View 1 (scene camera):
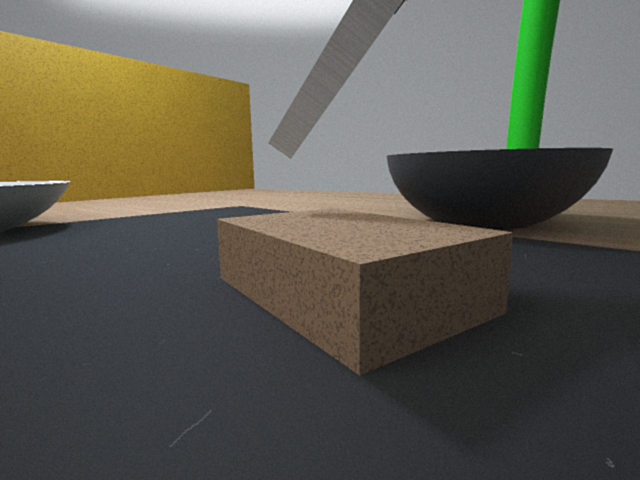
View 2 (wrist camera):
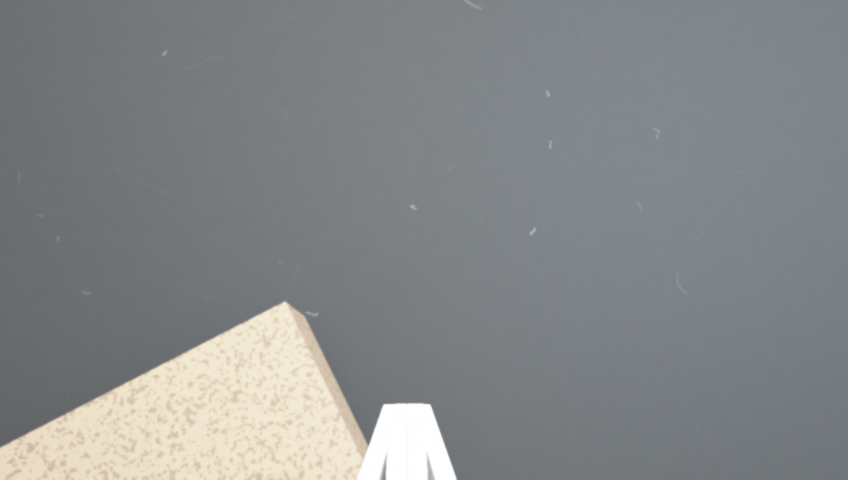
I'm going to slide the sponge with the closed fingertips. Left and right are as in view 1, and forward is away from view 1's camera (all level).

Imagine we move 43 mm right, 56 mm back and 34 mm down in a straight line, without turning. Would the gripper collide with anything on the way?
Yes.
